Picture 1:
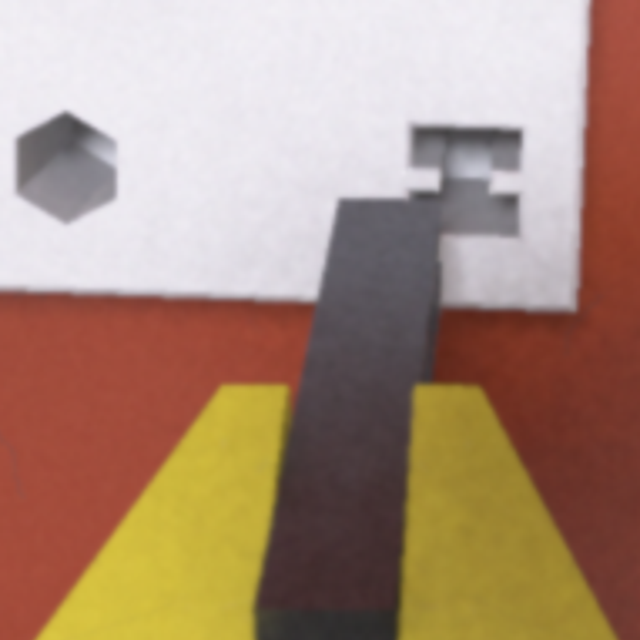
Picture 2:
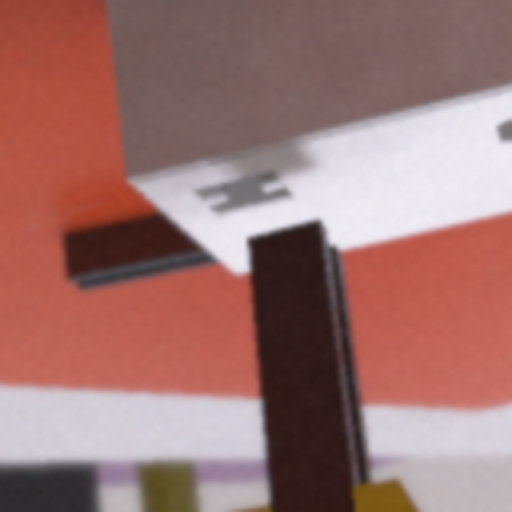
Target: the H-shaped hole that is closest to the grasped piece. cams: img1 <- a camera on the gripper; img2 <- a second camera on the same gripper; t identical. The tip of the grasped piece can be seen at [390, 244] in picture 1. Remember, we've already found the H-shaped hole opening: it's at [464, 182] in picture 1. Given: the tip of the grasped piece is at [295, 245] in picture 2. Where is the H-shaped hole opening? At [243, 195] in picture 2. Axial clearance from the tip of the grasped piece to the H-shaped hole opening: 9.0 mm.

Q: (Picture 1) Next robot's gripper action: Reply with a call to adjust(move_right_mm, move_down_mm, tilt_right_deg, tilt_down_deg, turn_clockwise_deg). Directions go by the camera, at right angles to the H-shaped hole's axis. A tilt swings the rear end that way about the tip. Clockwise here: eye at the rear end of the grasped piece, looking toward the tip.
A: adjust(6.1, -3.4, 1, -14, 2)
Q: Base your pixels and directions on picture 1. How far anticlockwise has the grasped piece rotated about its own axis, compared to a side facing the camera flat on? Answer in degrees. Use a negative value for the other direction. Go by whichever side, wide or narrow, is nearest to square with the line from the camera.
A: 9
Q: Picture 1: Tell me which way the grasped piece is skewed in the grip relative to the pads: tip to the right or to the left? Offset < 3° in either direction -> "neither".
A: neither
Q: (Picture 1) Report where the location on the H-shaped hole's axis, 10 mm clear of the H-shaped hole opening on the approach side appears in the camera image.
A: [461, 208]
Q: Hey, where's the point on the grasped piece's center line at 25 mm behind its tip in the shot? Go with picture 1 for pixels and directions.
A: [367, 398]
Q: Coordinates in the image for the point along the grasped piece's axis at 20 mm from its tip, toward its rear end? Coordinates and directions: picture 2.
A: [312, 405]
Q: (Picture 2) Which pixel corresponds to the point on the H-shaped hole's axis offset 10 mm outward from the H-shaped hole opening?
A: [255, 273]
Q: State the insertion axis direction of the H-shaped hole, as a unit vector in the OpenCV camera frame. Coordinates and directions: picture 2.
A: [-0.16, -0.91, 0.37]
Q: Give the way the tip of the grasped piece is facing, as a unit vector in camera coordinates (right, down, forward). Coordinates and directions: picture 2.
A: [-0.11, -0.81, 0.58]
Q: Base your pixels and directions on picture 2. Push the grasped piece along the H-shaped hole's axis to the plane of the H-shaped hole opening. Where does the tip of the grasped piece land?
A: [283, 174]
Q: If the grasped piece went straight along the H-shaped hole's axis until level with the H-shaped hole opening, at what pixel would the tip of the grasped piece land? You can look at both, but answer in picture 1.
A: [397, 219]
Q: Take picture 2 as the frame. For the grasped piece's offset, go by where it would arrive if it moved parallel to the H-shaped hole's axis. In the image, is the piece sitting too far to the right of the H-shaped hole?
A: Yes
